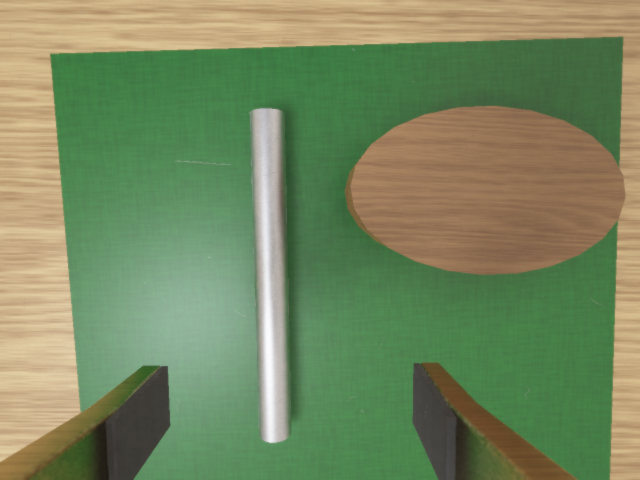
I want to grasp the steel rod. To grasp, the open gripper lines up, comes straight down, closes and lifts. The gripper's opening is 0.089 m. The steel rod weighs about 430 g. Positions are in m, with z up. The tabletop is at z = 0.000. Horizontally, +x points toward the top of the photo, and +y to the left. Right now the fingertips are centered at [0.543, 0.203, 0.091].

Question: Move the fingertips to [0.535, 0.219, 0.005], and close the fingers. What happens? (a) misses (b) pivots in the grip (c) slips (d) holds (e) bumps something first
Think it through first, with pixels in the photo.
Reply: Open fingertips: [199, 337] and [347, 336]
Their height above the table: 0.005 m
Way in: clear.
The fingers overlap it by 0.015 m from their tips.
Width at the pads: 0.019 m
Once gripped, the pads press on it head-on.
Weight: about 430 g
Center of mass: [271, 278], 0.037 m horizontally from the middle of where it's gripped
The pads can hold that.
Answer: d
